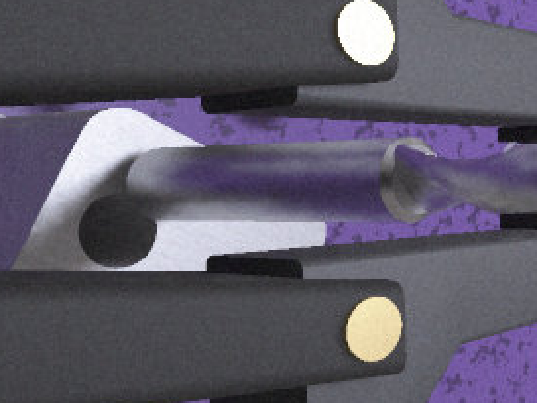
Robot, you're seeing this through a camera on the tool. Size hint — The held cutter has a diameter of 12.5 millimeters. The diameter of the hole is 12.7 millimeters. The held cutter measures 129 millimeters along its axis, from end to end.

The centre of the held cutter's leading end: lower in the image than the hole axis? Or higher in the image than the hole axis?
higher

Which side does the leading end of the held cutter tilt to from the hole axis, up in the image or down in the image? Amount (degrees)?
up, 0.1 deg
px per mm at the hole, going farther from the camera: 6.3
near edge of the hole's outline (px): [78, 231]
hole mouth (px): [119, 230]
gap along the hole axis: 2.4 mm
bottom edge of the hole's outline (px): [118, 268]
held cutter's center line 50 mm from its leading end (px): [376, 180]

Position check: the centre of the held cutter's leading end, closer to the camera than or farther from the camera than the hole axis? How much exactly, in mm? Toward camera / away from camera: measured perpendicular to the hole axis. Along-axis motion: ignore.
farther, 5.1 mm

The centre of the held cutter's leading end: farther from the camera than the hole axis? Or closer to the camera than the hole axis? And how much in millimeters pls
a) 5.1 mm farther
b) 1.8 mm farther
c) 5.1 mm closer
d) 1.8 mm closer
a
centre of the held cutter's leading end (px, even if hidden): [159, 184]
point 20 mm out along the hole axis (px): [197, 231]
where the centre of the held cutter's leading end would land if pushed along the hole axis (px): [150, 184]
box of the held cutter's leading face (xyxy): [129, 155, 187, 213]
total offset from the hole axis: 9.3 mm
